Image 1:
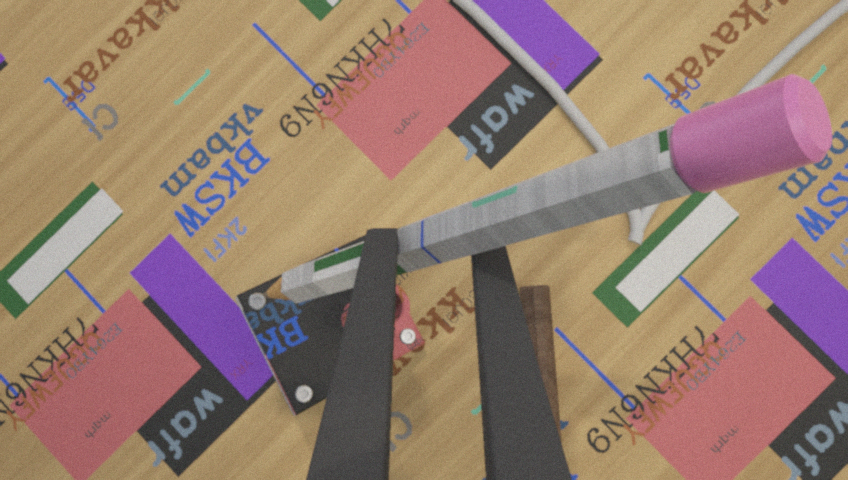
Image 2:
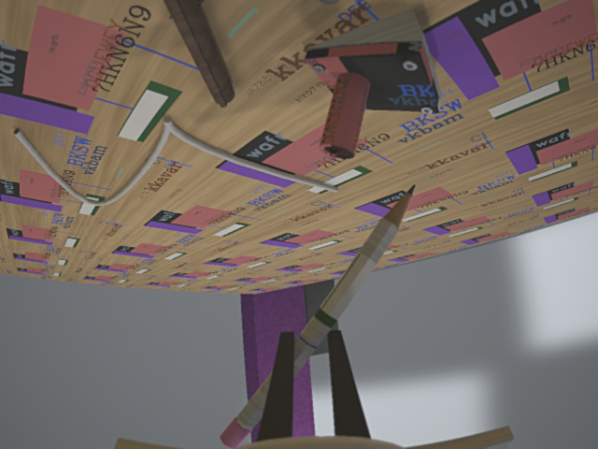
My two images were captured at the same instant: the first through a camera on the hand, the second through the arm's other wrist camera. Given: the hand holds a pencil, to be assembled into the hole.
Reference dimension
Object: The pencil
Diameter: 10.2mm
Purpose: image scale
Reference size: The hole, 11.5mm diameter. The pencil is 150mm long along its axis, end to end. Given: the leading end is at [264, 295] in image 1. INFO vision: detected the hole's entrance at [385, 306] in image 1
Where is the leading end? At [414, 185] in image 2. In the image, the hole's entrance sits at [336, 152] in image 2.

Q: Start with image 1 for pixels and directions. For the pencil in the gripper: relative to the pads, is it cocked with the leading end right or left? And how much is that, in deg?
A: left, 37°
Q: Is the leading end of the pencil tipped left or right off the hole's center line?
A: left
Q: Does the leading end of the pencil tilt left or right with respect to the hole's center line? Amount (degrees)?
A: left, 21°
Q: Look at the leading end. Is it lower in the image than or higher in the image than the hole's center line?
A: higher
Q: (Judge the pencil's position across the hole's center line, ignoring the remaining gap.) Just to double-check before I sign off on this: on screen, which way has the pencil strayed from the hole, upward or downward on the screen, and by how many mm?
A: Upward, 1 mm
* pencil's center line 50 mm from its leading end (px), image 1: [350, 266]
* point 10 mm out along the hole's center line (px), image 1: [393, 301]
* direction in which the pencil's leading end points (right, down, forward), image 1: [-0.60, 0.20, 0.77]
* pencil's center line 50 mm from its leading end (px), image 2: [353, 278]
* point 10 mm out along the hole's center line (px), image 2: [331, 172]
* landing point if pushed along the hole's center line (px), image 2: [416, 174]
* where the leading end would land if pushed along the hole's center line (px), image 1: [263, 297]
